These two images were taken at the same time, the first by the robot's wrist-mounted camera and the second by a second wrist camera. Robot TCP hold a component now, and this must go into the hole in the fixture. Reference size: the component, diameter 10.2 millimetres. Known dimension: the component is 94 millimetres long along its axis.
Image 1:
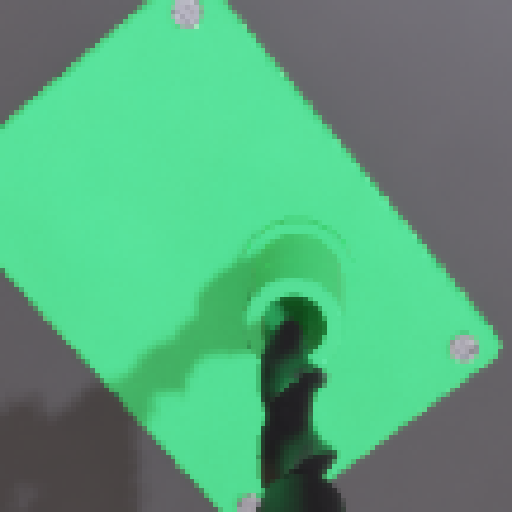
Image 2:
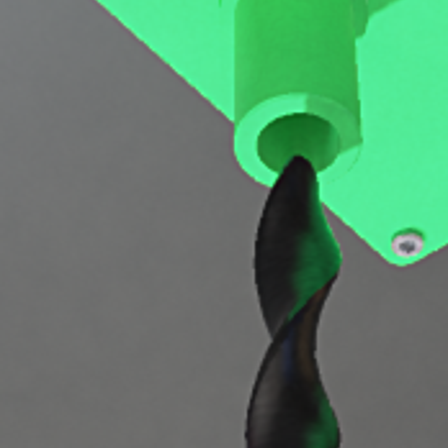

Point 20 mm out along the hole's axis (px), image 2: x=302, y=264
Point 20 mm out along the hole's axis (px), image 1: x=289, y=376
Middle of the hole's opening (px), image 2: x=298, y=145
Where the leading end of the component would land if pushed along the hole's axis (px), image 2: x=298, y=141
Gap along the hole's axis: 7.7 mm
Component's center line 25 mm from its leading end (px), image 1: x=295, y=415
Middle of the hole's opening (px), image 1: x=293, y=326
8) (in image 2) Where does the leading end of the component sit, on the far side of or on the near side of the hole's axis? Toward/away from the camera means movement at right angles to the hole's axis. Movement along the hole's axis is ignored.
Near side
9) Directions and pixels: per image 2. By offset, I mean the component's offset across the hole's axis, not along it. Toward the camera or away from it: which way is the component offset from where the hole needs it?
Toward
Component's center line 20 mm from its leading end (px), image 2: x=296, y=311
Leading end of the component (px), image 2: x=300, y=185
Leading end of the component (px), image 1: x=292, y=349
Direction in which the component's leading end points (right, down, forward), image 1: [-0.03, -0.27, 0.96]
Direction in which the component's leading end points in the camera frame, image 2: [0.03, -0.83, 0.56]
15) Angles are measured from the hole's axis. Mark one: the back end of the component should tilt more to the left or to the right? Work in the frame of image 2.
right
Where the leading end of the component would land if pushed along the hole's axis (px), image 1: x=293, y=331
